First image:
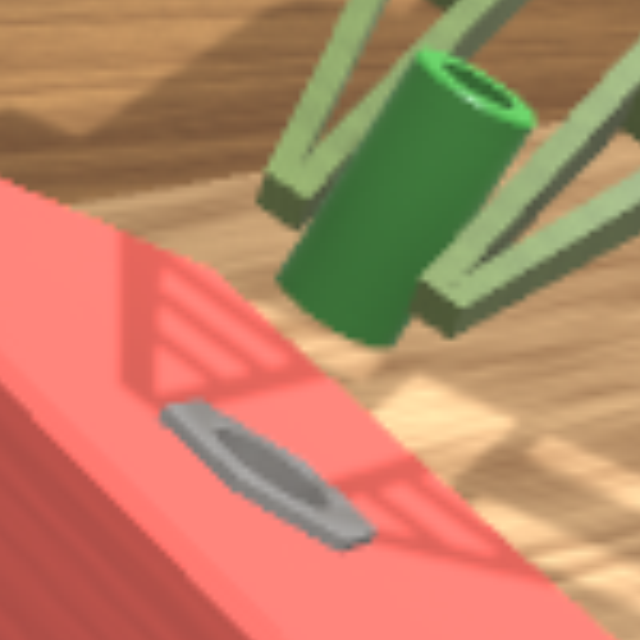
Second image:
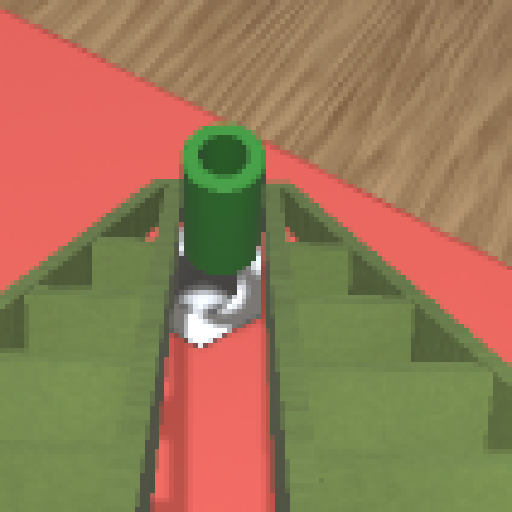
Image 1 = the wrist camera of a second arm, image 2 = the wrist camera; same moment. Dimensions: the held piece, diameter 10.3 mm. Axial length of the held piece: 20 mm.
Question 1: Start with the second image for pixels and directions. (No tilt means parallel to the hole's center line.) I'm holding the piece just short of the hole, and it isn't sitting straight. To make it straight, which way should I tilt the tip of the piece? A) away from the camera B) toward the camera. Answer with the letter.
A
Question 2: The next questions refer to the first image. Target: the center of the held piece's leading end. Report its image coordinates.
(335, 310)
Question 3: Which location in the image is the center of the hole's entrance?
(272, 468)
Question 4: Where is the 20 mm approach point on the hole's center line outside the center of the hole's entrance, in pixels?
(422, 250)
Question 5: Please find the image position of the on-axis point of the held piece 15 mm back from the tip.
(440, 143)
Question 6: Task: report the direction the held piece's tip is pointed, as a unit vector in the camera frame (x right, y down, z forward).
[-0.48, 0.82, 0.32]
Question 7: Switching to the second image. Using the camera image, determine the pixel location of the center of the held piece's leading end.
(221, 242)
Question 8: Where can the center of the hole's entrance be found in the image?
(201, 280)
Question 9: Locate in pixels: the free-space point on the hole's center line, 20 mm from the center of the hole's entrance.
(199, 218)
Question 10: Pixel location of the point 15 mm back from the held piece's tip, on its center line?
(223, 179)
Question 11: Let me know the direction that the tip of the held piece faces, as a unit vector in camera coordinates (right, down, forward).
[0.00, 0.56, 0.83]
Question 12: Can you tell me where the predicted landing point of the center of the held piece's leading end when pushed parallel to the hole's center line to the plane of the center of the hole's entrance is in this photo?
(221, 280)
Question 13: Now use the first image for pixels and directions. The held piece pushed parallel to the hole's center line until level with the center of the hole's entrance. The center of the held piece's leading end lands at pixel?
(242, 446)
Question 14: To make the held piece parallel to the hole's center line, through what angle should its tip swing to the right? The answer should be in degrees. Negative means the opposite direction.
-2
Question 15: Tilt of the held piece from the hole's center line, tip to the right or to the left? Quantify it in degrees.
2° right
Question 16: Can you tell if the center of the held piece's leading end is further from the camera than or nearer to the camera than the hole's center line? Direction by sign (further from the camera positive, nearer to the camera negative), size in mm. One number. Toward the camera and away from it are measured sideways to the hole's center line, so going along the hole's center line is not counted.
0
